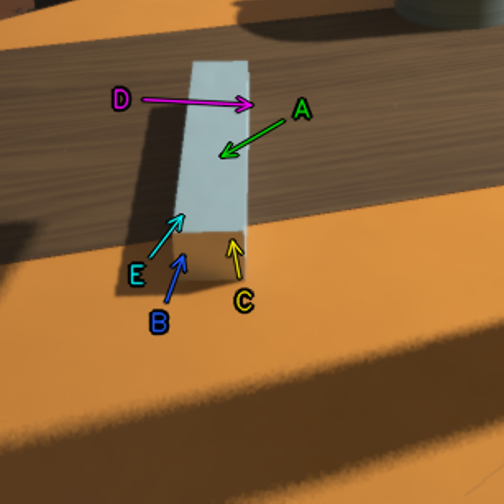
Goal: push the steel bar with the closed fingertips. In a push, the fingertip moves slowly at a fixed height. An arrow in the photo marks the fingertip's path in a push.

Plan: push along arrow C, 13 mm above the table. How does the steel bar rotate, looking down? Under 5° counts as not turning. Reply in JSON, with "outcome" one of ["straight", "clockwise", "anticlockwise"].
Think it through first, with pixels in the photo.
The push goes from (239, 277) to (232, 241).
In the photo, it goes mostly up.
The center of mass is at (216, 157).
The push's line passes through the center of mass.
Pushing up, through the center of mass, slides it with almost no turn.
Answer: {"outcome": "straight"}
